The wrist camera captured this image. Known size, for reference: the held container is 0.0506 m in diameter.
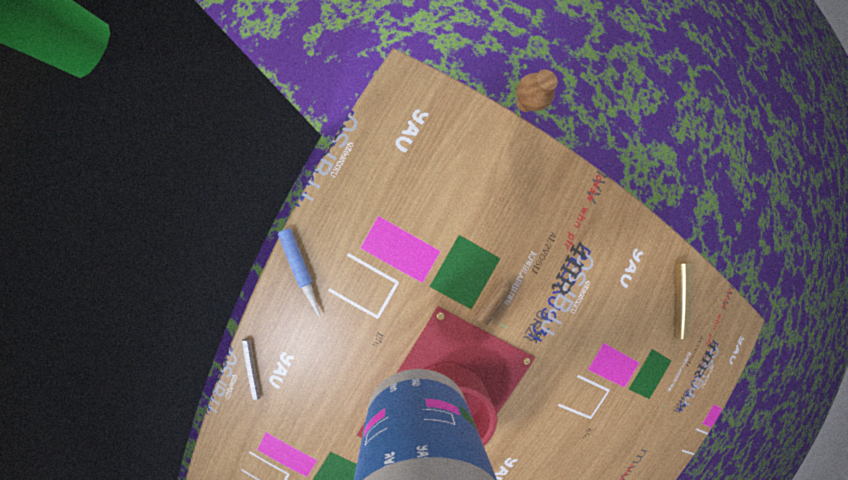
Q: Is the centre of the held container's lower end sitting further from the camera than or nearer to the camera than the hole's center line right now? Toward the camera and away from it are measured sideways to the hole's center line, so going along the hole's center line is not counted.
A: nearer
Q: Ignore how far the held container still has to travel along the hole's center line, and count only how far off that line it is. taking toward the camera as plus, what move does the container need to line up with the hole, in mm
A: -42 mm
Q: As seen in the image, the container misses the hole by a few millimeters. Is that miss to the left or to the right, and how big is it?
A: To the left, 19 mm
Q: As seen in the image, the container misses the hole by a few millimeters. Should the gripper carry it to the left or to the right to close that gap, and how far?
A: To the right, 19 mm
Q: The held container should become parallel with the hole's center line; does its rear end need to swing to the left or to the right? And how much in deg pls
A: left, 1.2°
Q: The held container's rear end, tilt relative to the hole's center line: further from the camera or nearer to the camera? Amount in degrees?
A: nearer, 1.2°
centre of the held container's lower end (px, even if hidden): (417, 411)
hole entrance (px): (452, 425)
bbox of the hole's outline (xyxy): [414, 393, 490, 455]
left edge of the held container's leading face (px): (373, 416)
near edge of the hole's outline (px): (448, 393)
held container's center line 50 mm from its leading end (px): (422, 469)
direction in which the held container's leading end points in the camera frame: [-0.05, 0.00, 1.00]
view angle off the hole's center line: 33.6°
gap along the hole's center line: 44 mm
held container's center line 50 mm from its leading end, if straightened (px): (420, 471)
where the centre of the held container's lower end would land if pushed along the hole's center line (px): (415, 376)
